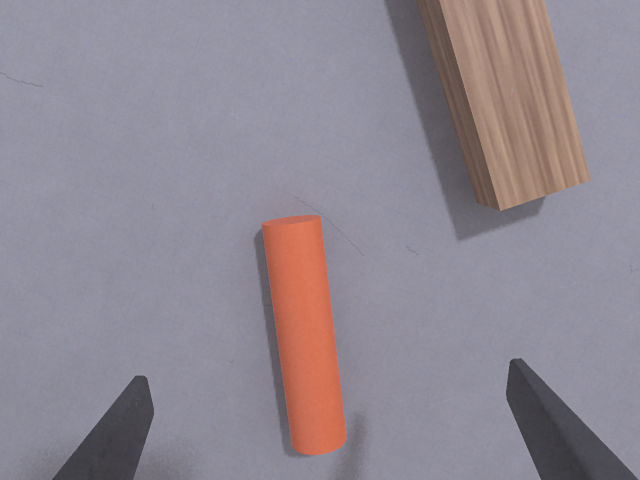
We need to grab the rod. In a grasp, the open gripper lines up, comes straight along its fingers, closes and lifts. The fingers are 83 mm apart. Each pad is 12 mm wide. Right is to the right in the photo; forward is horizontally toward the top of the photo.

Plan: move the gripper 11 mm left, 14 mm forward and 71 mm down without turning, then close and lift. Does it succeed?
No.
